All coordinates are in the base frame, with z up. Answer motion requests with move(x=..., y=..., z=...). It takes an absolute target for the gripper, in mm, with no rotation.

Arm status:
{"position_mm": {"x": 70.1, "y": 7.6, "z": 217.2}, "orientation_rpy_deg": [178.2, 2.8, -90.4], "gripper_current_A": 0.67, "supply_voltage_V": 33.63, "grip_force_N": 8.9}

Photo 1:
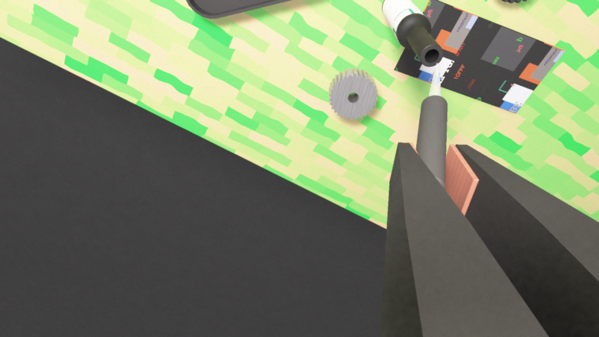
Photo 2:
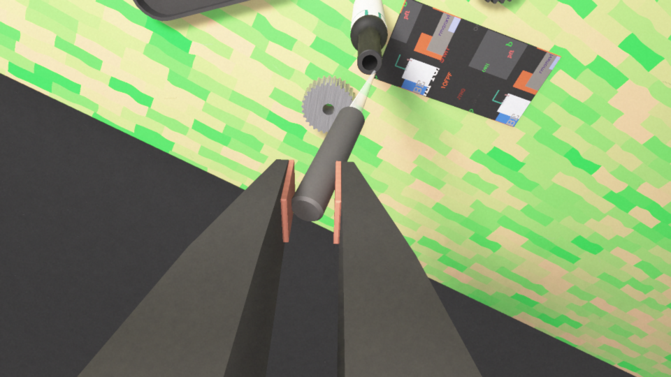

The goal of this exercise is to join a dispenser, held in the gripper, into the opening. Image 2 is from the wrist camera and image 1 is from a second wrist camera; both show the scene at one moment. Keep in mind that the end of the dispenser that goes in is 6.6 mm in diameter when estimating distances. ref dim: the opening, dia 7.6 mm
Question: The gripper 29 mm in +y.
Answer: move(x=70.1, y=36.6, z=217.2)

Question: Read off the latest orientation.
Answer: [178.2, 2.8, -90.4]
